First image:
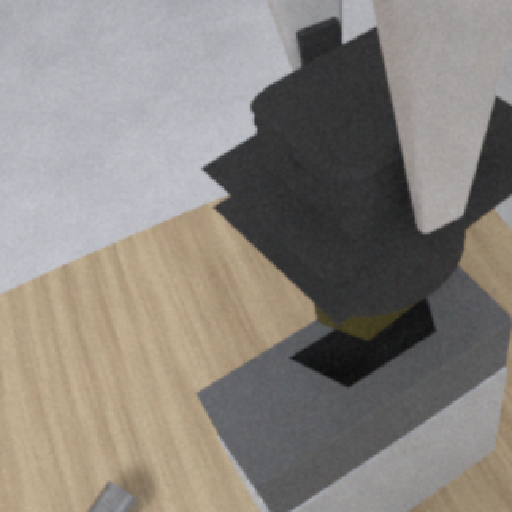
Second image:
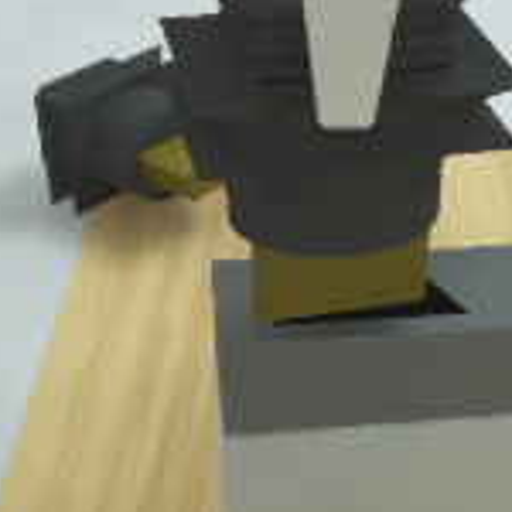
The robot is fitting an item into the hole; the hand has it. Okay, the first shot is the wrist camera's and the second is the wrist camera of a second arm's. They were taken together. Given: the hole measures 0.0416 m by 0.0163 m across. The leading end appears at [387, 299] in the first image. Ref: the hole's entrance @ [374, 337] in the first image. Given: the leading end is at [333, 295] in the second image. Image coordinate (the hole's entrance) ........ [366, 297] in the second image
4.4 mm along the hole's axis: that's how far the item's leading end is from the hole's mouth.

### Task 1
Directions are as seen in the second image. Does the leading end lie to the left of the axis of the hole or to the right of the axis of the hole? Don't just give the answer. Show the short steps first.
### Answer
Leading end at [333, 295], hole at [366, 297]
Gap along the axis ≈ 4.4 mm
Pushed straight in, it lands at [332, 312]
Its miss has a component of 32.8 px to the left
Scale that way ≈ 4.81 px/mm
Offset = 32.8 / 4.81 = 6.8 mm
So: left

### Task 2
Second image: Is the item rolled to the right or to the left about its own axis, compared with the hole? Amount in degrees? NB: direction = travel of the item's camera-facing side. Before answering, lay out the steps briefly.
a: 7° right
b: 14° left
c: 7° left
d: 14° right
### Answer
Across its leading end, its midline runs from [255, 305] to [407, 285]
Matched to the hole, that would run from [254, 300] to [410, 290]
So it's rolled about 7° to the right
So: a

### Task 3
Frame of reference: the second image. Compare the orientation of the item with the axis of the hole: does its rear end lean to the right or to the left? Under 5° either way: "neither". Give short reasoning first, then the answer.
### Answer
Leading end at [333, 295]
30 mm back along its center line: [335, 165]
If it were straight, that would be at [336, 165]
The difference has a component of 1.3 px to the left
At about 5.28 px/mm, that's 1.3 / 5.28 = 0.2 mm
Its rear end leans asin(0.2 / 30) = 0° that way
So: neither

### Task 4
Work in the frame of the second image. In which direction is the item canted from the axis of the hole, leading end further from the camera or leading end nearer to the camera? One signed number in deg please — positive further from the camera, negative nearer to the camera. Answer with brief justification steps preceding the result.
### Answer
Leading end at [333, 295]
30 mm back along its center line: [335, 165]
If it were straight, that would be at [336, 165]
The difference has a component of 0.6 px further from the camera
At about 2.6 px/mm, that's 0.6 / 2.6 = 0.2 mm
Its rear end leans asin(0.2 / 30) = 0° that way
So: 0

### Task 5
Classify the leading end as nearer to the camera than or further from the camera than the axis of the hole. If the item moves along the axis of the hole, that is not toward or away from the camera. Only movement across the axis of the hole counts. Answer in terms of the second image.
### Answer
nearer

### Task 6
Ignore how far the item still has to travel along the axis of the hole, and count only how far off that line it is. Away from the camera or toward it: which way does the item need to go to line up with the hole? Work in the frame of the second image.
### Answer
away
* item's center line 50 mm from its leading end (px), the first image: [378, 157]
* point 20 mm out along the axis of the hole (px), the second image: [369, 215]
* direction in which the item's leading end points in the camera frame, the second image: [-0.05, 0.80, 0.60]
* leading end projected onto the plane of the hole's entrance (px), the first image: [388, 309]

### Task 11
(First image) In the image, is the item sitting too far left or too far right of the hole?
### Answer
Right

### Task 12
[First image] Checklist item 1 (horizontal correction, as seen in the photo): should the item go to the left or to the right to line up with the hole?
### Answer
Left
